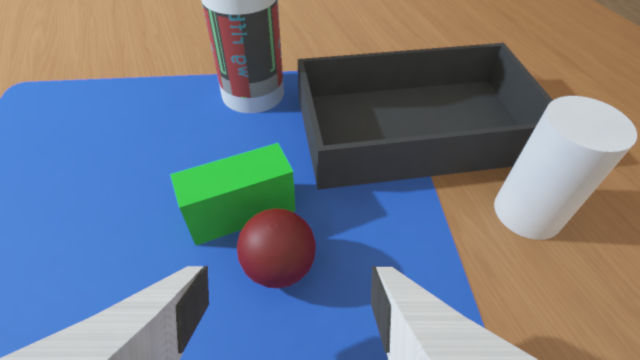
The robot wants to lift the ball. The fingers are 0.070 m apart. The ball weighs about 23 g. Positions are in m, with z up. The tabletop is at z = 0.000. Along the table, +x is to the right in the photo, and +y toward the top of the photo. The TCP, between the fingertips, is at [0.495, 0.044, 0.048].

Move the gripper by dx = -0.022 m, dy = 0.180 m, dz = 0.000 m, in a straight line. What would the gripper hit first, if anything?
The bottle

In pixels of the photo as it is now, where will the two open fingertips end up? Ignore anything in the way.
[223, 52] and [319, 53]

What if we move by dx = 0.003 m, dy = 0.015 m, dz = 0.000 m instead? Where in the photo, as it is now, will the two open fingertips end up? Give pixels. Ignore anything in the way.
[221, 254] and [375, 254]

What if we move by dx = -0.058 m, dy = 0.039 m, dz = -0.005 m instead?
[109, 216] and [249, 217]

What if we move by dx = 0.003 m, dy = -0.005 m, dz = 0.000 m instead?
[213, 295] and [379, 295]

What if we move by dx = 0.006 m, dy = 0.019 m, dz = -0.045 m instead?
[241, 289] and [369, 289]

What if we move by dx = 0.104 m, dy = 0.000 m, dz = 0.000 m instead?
[450, 286] and [610, 286]

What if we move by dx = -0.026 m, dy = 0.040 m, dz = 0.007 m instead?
[166, 199] and [312, 200]

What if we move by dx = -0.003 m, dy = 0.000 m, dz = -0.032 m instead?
[215, 314] and [357, 314]
